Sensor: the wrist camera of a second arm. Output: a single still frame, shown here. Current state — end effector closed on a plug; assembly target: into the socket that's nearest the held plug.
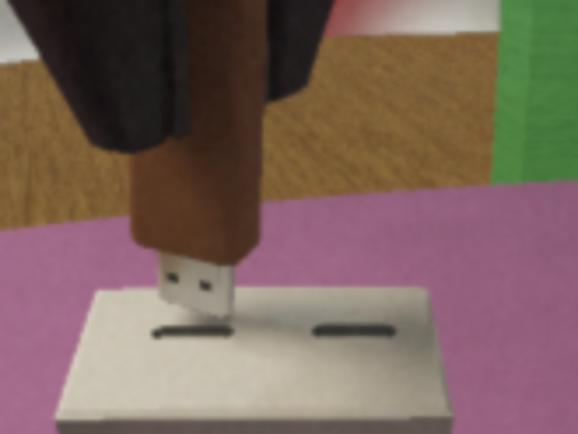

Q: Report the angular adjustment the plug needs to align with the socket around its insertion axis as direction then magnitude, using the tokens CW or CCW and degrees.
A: CCW 23
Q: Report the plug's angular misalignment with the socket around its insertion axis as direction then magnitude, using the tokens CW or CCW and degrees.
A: CW 23
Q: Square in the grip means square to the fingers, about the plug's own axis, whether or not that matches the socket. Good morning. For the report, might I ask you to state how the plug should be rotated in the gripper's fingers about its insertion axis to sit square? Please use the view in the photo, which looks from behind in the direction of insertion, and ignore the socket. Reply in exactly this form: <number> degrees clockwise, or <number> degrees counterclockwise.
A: 18 degrees clockwise
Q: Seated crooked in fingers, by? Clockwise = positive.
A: -18°
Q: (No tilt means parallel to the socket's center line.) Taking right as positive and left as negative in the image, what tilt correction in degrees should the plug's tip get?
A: 3°
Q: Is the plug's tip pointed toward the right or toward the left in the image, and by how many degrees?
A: Toward the left, 3°
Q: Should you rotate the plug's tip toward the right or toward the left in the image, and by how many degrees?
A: Toward the right, 3°
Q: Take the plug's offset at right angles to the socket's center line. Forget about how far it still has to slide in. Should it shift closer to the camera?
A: Yes
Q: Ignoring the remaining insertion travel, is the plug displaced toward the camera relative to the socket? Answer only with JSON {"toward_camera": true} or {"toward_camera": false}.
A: {"toward_camera": false}
